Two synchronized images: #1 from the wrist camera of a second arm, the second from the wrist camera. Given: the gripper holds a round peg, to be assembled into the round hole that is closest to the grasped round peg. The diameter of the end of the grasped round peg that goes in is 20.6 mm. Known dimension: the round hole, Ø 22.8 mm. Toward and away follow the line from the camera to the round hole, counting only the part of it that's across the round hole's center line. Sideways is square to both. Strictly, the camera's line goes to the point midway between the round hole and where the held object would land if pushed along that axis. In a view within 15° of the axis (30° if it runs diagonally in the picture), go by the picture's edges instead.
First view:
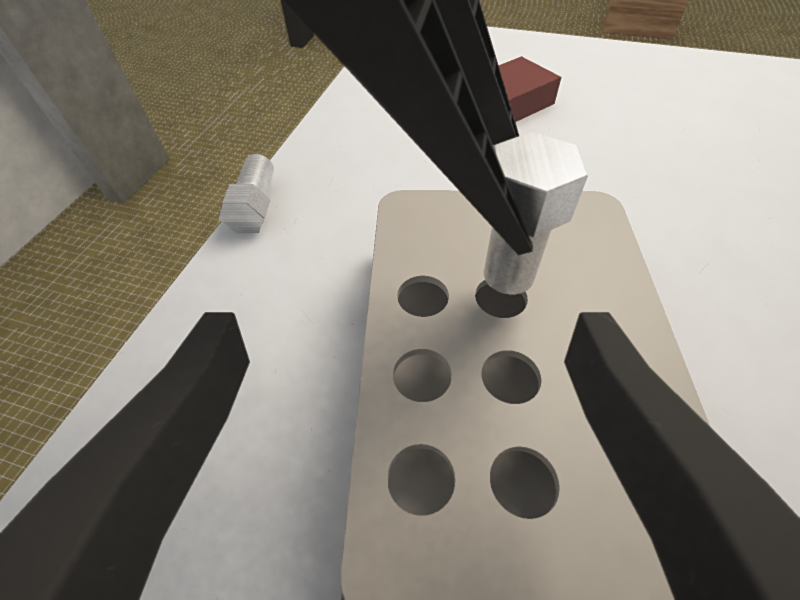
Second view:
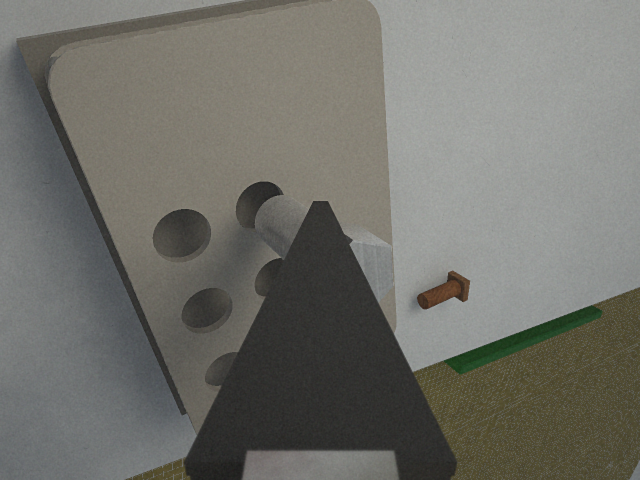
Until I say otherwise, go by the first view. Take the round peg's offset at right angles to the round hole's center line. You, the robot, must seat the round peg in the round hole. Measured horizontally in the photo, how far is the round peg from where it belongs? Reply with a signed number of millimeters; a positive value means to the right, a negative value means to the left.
+0.7 mm
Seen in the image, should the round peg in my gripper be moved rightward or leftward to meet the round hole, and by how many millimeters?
Leftward, 0.7 mm
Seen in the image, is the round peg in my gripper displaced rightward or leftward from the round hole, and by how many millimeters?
Rightward, 0.7 mm
